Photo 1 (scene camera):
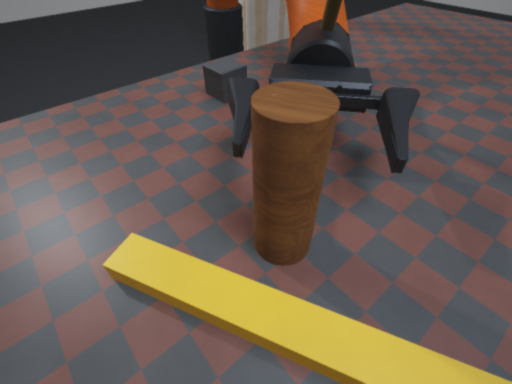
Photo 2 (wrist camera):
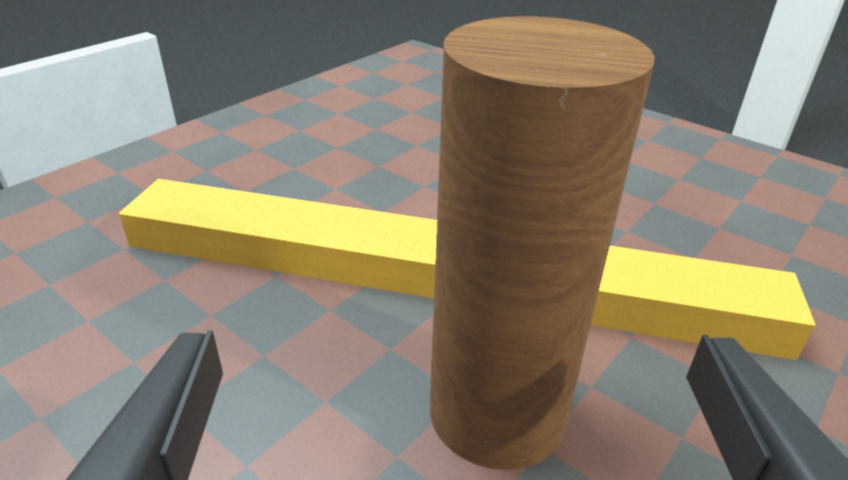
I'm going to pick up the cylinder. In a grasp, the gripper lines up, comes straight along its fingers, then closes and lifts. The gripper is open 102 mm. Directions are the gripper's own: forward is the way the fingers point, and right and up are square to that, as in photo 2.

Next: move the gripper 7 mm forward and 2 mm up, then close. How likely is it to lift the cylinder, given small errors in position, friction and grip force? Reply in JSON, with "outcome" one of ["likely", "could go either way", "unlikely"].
{"outcome": "unlikely"}
